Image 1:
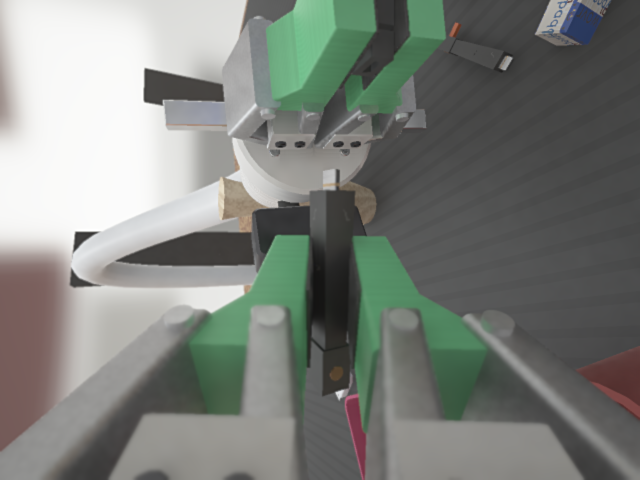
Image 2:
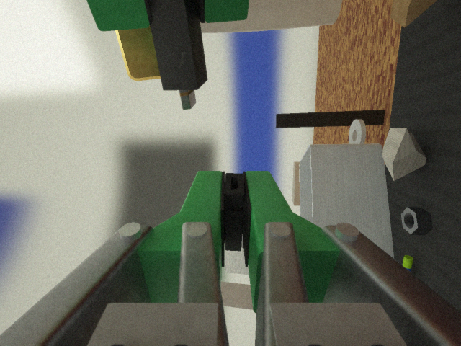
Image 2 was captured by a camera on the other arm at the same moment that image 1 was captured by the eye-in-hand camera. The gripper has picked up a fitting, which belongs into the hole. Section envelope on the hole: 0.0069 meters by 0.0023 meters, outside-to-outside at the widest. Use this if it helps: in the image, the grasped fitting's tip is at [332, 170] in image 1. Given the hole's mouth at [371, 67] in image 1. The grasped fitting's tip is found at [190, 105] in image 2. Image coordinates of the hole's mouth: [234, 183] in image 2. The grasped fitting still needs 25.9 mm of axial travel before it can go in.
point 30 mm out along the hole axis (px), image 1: [373, 185]
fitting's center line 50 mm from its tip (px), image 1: [329, 351]
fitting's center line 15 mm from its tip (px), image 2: [179, 38]
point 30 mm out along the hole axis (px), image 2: [236, 89]
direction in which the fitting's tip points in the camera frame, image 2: [0.06, 0.81, 0.59]
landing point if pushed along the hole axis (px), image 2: [198, 182]
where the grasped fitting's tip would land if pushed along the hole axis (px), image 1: [328, 62]

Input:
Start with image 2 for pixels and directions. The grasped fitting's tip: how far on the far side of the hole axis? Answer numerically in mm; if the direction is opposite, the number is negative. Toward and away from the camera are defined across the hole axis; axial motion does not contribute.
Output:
1.4

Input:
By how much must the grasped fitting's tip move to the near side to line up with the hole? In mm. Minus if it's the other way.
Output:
1.4

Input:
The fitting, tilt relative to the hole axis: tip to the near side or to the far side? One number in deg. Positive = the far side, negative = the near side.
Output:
-1

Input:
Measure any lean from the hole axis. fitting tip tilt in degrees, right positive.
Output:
3

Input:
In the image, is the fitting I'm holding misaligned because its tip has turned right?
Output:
Yes

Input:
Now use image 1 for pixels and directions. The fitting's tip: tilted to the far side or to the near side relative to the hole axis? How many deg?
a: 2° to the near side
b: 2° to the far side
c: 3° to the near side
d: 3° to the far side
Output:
b
